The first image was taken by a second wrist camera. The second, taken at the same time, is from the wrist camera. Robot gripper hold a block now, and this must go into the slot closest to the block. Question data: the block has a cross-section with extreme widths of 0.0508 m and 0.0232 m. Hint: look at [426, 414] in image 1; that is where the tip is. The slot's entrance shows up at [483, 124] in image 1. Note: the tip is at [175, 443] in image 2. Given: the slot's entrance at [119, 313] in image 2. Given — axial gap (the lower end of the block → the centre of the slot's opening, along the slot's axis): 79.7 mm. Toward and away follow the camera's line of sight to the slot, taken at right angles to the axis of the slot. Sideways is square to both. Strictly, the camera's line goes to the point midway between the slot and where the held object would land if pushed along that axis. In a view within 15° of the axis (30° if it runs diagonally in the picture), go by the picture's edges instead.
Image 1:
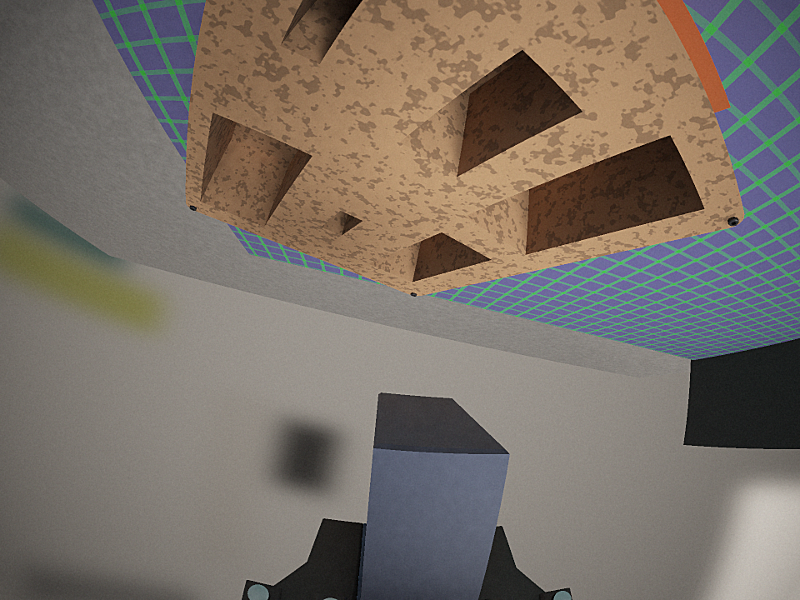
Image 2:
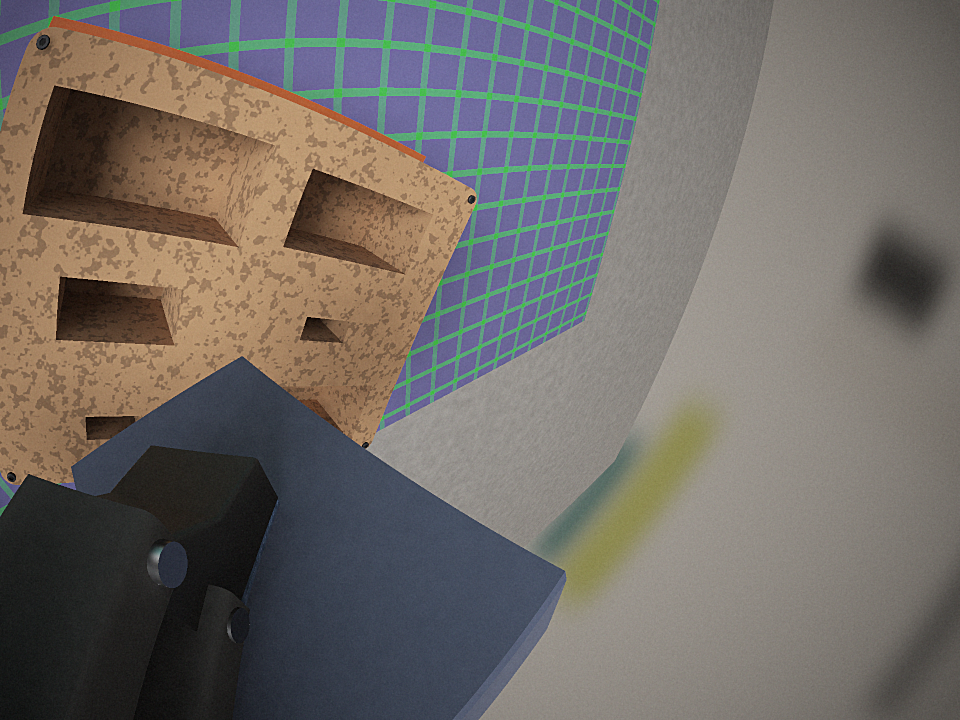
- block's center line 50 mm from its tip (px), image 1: [405, 581]
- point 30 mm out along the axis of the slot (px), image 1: [473, 209]
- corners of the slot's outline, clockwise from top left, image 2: [59, 276], [184, 289], [174, 345], [56, 339]
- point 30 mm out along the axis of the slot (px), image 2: [123, 353]
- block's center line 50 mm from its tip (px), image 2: [281, 584]
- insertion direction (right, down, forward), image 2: [-0.69, -0.50, 0.51]
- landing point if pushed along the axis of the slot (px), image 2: [140, 306]
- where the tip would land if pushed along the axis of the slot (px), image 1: [472, 143]

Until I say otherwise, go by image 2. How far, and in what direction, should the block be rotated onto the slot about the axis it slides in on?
29 degrees clockwise

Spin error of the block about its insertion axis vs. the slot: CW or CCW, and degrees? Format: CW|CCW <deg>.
CCW 29

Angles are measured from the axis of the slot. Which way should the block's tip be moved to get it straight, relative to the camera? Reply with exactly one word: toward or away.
toward

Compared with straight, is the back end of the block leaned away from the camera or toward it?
Toward the camera

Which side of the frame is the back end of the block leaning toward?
Right

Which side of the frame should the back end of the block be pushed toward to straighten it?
Left

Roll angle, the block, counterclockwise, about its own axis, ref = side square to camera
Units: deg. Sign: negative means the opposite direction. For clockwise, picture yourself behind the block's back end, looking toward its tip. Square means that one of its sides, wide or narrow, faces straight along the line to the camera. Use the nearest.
-1

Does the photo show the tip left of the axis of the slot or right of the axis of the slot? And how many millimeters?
right, 9.4 mm

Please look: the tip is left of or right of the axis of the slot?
right

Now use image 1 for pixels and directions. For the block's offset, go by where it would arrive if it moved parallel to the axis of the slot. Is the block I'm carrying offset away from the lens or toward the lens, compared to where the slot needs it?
It's offset away from the lens.

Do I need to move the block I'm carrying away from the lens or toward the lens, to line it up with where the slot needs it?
I need to move it toward the lens.
